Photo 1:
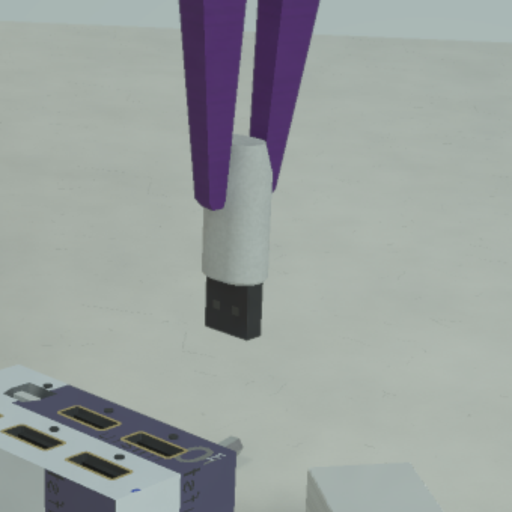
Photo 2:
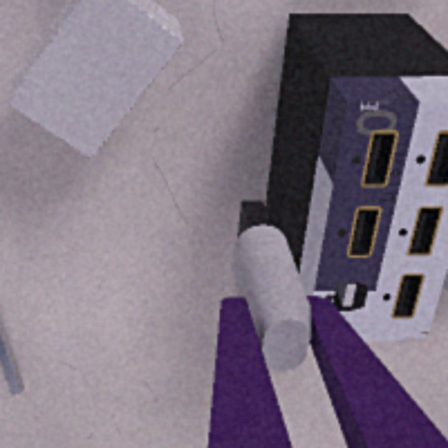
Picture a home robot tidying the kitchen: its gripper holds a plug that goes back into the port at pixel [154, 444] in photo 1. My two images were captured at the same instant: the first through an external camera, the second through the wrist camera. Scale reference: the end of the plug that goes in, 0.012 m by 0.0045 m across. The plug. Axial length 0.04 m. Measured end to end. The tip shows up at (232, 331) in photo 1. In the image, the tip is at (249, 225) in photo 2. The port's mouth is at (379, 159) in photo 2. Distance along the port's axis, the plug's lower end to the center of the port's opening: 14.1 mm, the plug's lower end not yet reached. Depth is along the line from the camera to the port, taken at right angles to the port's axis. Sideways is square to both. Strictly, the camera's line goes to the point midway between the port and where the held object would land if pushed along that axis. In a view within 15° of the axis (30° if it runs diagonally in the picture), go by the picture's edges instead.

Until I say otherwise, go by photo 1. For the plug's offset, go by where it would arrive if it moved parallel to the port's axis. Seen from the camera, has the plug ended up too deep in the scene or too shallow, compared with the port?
Too deep
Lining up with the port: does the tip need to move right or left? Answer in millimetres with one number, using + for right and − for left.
-14.8
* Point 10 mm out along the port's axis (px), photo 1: (155, 396)
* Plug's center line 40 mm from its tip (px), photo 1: (239, 140)
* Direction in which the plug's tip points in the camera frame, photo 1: [-0.08, 0.93, 0.35]
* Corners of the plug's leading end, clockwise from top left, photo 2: (241, 199), (263, 199), (257, 249), (235, 250)
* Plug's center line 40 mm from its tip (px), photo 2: (285, 345)
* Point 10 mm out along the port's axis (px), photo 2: (393, 180)
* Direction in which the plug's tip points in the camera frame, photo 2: [-0.02, -0.59, 0.81]
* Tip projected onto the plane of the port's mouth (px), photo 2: (239, 193)
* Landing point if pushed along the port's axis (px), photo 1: (230, 395)
